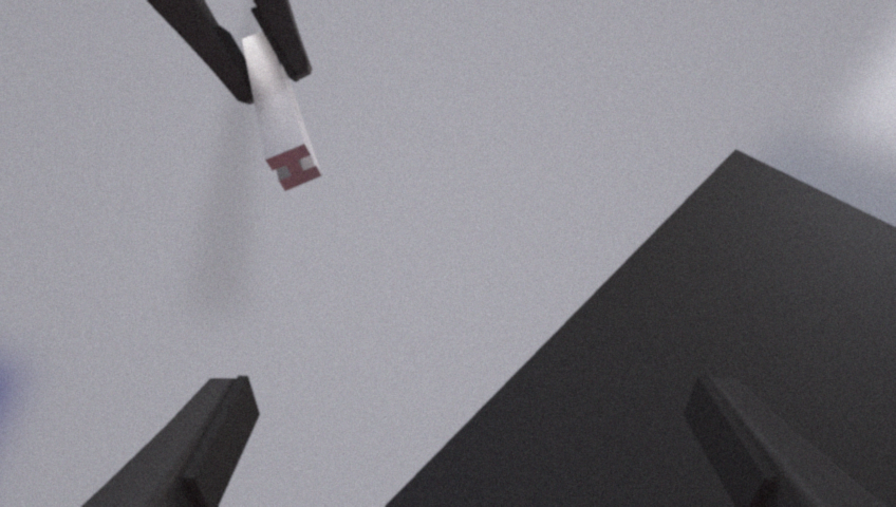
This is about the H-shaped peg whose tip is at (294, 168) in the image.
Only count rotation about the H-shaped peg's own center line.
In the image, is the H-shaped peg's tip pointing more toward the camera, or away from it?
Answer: Toward
